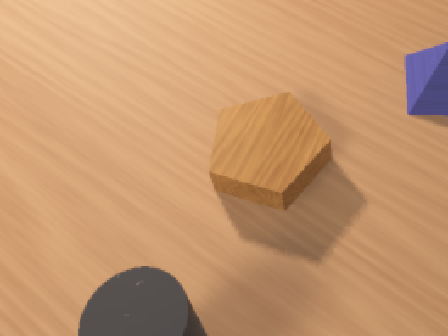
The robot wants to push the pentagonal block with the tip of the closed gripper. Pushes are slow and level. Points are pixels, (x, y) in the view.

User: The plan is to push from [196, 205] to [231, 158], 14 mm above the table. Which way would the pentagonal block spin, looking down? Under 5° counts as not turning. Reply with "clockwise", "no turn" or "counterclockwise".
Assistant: clockwise
